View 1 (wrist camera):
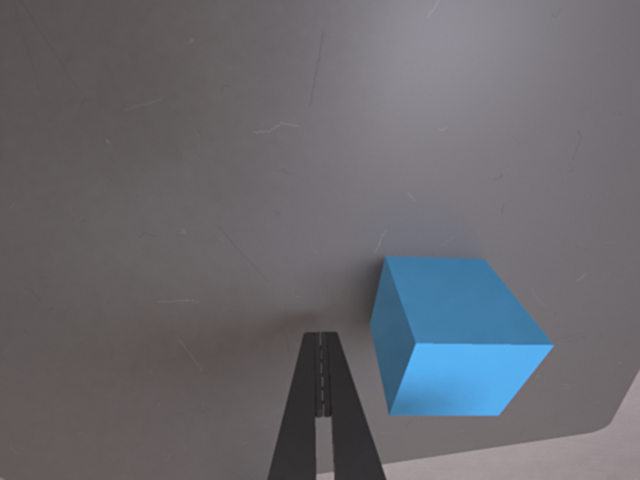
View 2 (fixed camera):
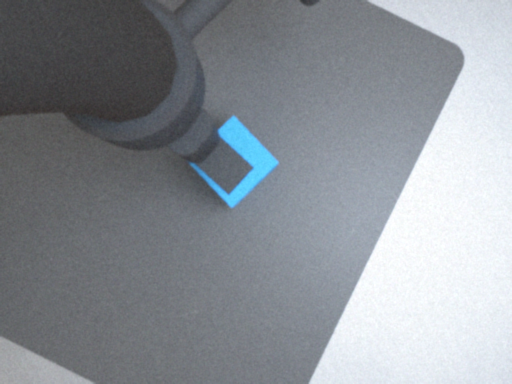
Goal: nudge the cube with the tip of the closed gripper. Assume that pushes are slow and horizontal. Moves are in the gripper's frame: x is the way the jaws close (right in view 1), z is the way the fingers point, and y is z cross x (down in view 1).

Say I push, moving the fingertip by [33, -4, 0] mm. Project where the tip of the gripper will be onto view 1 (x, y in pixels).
[401, 325]

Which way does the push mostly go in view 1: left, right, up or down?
right

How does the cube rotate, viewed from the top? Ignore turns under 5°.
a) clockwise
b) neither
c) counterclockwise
b
